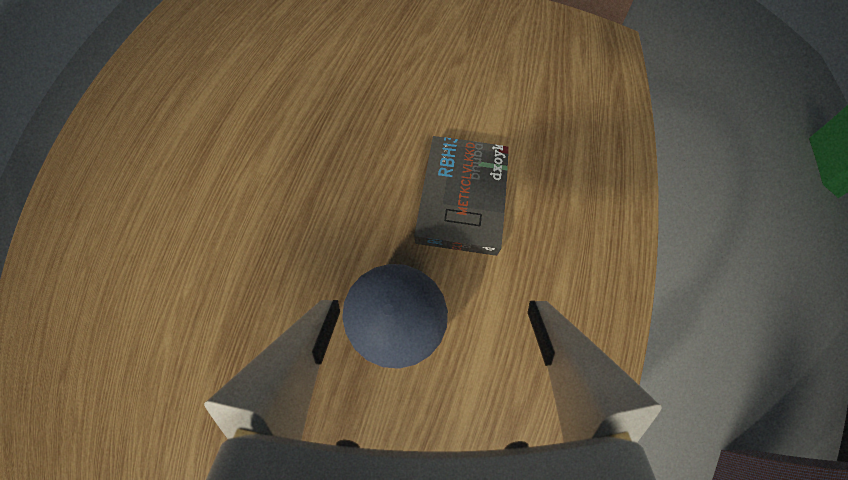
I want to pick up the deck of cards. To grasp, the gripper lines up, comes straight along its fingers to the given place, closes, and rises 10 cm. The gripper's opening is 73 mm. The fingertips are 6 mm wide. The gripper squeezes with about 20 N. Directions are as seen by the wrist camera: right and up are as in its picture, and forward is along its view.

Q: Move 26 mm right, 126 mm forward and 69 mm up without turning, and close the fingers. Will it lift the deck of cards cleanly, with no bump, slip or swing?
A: Yes.

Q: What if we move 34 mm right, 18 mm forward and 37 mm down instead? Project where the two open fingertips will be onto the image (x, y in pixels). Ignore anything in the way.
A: (426, 378) and (578, 371)

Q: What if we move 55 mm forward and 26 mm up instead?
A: (363, 239) and (498, 240)
